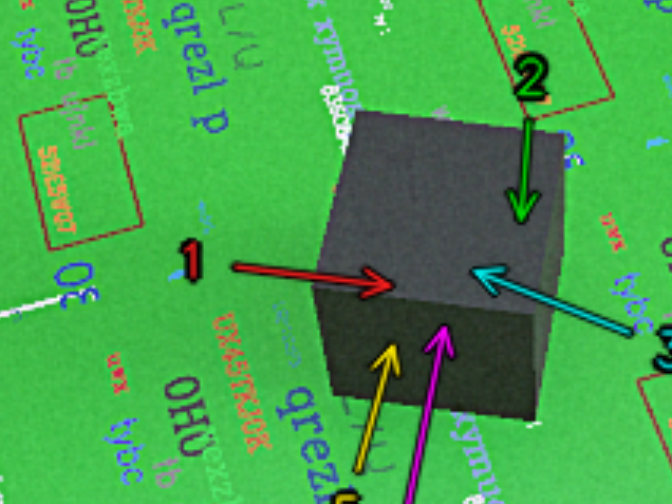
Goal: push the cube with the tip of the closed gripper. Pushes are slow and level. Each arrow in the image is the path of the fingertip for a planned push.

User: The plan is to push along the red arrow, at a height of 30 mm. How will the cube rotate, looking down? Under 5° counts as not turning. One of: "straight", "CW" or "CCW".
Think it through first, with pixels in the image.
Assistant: The push goes from (235, 266) to (389, 285).
In the image, it goes mostly right.
The center of mass is at (446, 267).
The push's line passes below the center of mass.
Pushing right, below the center of mass, turns it counterclockwise.
Answer: CCW
